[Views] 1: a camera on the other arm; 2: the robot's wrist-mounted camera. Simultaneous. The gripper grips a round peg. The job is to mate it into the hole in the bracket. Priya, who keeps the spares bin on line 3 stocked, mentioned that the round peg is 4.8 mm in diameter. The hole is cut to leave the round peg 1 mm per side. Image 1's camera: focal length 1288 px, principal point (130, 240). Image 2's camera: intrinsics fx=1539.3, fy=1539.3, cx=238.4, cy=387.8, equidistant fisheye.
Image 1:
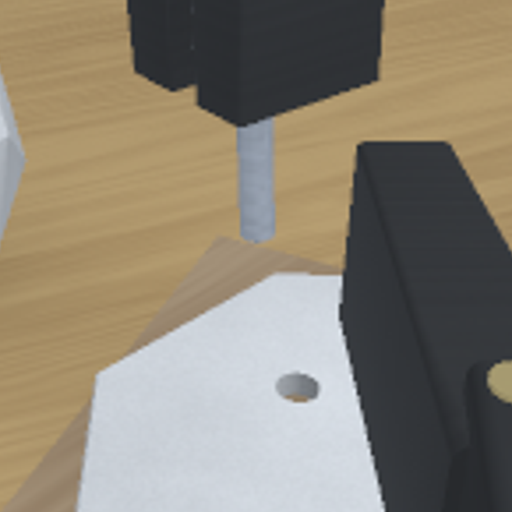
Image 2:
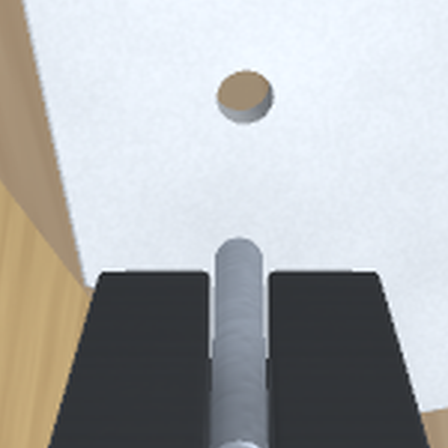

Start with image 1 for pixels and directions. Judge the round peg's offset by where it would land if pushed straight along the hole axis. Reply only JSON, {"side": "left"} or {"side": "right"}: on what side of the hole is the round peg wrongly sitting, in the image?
{"side": "left"}
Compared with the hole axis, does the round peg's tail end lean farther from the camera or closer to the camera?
farther
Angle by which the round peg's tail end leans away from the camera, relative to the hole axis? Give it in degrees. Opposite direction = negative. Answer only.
+5
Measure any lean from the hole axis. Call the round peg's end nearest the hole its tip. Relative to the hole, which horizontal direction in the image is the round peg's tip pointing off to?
Right
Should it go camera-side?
No.
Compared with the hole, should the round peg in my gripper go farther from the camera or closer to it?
It should go farther from the camera.
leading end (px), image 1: (257, 235)
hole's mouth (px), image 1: (297, 387)
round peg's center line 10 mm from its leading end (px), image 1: (255, 170)
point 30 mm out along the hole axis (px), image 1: (311, 223)
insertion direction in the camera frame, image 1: [0.01, 0.82, 0.57]
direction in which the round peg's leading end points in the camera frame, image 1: [0.07, 0.87, 0.49]
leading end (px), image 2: (238, 257)
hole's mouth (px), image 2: (245, 97)
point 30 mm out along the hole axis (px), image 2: (279, 207)
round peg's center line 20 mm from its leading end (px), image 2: (238, 359)
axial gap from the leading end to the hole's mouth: 28.3 mm
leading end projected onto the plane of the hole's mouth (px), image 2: (213, 148)
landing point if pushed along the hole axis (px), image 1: (249, 388)
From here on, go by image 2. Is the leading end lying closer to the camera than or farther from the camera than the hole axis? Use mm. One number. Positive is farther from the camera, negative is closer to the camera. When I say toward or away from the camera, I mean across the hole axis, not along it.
+5.3
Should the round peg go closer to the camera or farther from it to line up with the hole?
Closer
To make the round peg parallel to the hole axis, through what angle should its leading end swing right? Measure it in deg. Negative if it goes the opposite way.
-6
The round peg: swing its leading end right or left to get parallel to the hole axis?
left
